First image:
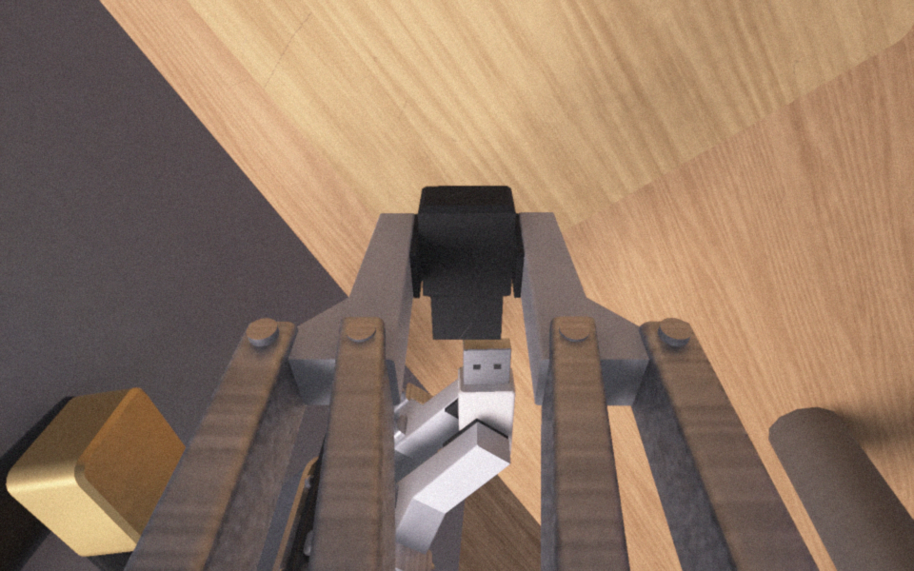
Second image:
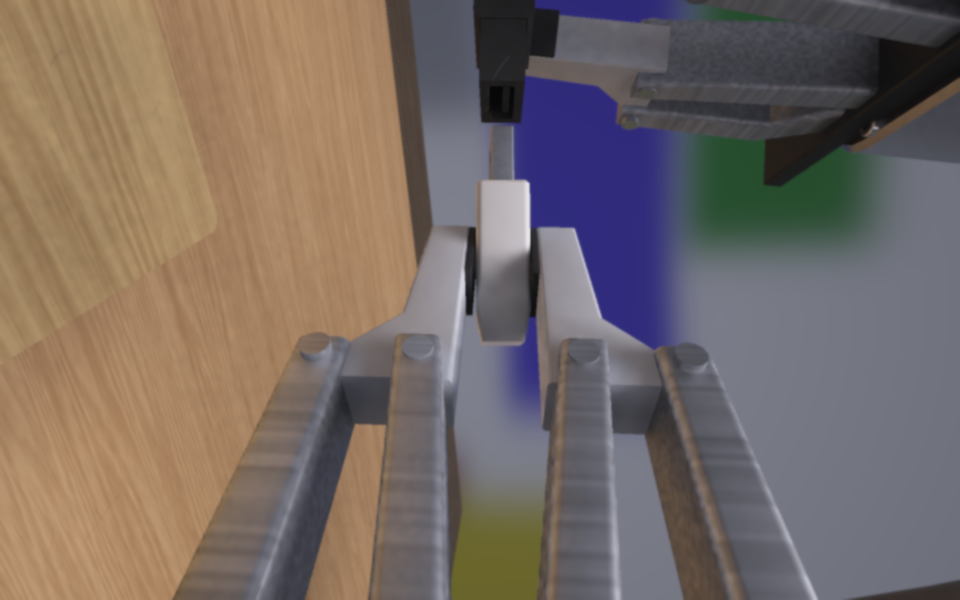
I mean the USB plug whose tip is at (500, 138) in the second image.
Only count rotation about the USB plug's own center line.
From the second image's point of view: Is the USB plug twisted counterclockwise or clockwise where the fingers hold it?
Clockwise
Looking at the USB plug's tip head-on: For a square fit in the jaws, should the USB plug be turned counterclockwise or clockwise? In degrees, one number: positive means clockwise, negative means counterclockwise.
2
